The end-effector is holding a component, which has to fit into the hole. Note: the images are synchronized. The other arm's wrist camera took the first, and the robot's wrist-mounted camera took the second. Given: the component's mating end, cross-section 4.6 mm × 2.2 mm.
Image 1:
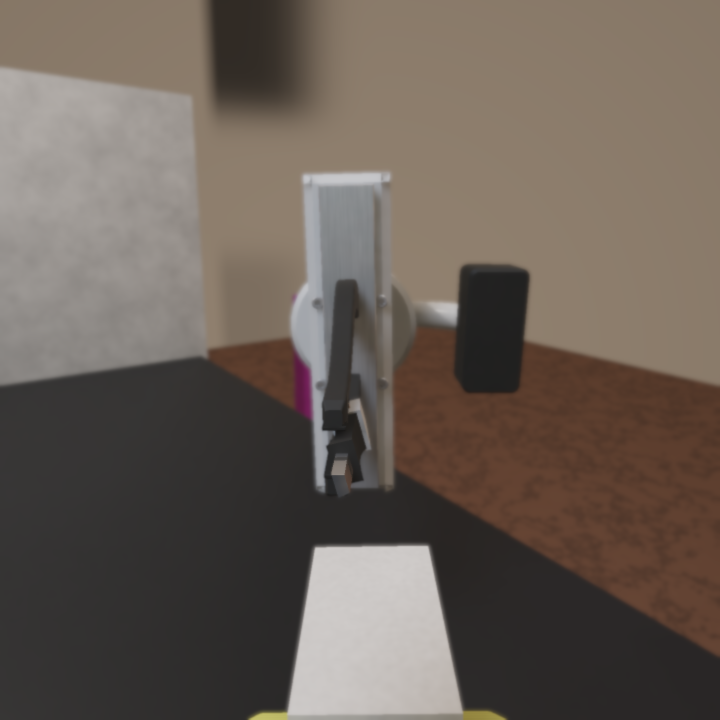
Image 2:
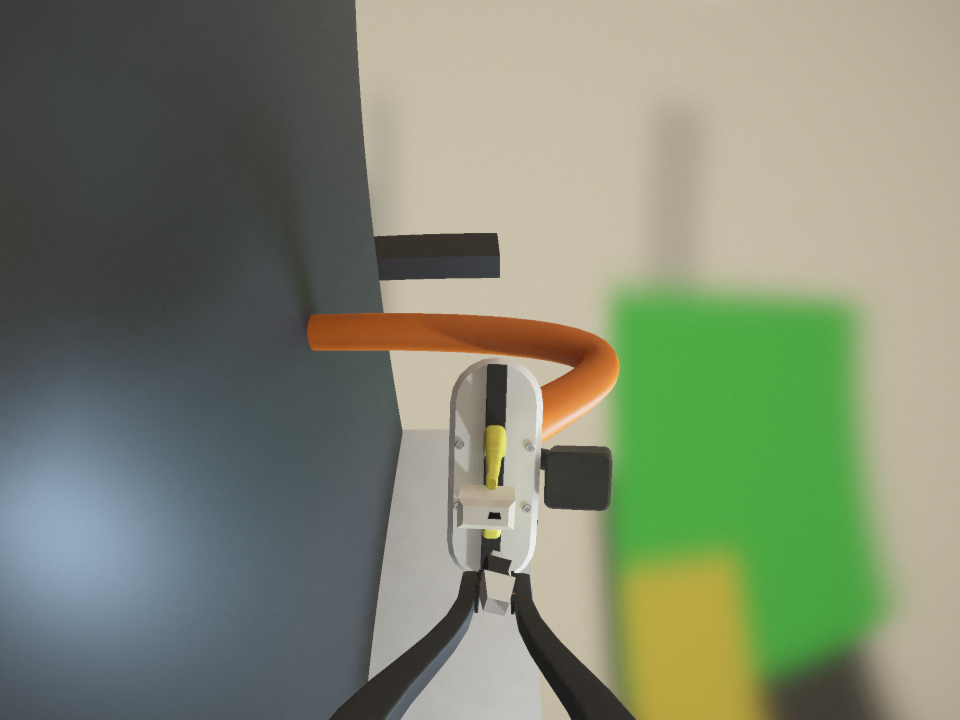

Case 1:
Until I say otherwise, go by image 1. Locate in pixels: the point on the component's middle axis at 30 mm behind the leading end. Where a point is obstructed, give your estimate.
(351, 423)
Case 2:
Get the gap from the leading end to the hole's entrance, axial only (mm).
25.8 mm
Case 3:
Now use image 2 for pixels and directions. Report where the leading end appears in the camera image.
(497, 554)
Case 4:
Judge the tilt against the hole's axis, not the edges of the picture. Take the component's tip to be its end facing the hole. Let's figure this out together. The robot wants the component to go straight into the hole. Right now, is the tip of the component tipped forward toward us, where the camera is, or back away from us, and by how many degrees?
Back away from us, 2 degrees.
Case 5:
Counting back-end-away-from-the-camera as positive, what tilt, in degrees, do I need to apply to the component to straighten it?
2 degrees
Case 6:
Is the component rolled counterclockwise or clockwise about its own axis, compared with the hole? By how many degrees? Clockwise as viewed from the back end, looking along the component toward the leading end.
clockwise, 14°
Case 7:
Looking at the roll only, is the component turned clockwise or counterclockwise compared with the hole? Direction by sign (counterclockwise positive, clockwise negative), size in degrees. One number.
-14
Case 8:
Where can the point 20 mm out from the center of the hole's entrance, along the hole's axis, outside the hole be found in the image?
(493, 533)
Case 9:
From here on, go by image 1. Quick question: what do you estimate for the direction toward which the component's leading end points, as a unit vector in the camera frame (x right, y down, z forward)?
[-0.05, 0.22, -0.97]
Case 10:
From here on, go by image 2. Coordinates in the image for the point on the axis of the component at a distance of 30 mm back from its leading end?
(496, 592)
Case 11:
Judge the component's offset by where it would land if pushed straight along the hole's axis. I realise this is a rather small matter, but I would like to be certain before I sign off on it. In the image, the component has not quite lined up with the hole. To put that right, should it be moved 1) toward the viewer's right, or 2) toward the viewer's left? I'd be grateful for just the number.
2
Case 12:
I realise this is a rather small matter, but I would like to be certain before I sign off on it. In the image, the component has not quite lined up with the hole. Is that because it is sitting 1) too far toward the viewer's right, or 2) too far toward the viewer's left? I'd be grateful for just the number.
1
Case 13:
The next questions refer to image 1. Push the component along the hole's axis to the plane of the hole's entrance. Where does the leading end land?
(331, 581)
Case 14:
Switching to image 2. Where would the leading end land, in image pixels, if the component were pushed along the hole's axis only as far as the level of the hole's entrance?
(498, 528)
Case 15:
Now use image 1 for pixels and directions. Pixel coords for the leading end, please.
(341, 485)
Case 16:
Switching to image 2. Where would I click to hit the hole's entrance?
(494, 515)
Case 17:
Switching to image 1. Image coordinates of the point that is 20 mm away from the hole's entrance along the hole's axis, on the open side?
(373, 511)
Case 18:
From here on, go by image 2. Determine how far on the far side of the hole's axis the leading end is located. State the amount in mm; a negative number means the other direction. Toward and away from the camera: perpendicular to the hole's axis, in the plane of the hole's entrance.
5.3
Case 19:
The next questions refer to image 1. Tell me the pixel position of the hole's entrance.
(375, 593)
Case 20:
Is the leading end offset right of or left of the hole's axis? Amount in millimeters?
left, 5.4 mm
